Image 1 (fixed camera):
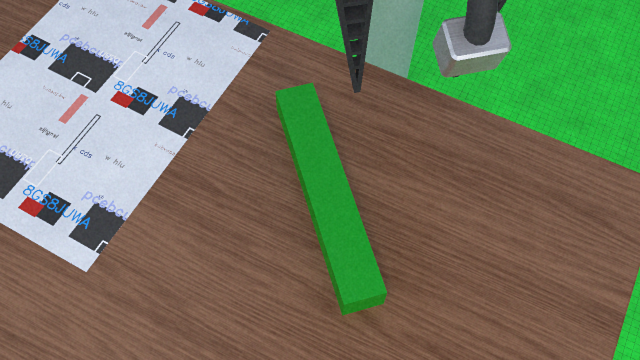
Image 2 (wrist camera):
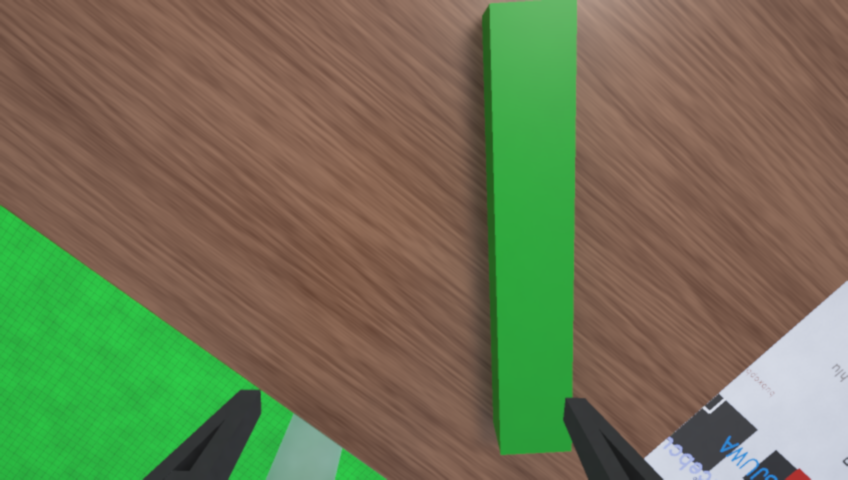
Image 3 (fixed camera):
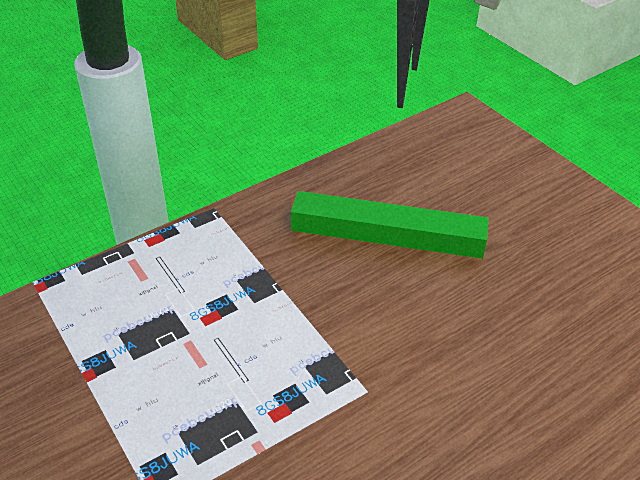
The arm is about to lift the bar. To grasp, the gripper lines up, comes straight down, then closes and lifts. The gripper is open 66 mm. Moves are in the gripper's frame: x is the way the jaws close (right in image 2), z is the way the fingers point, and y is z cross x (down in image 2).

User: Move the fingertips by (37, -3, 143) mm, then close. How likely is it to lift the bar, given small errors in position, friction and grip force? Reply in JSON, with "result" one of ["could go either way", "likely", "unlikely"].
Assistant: {"result": "could go either way"}

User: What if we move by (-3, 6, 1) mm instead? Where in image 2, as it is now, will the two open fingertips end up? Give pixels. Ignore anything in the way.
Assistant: (251, 421) and (547, 429)

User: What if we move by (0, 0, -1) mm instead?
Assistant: (259, 403) and (565, 411)

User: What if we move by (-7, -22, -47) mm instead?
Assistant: (76, 442) and (625, 455)
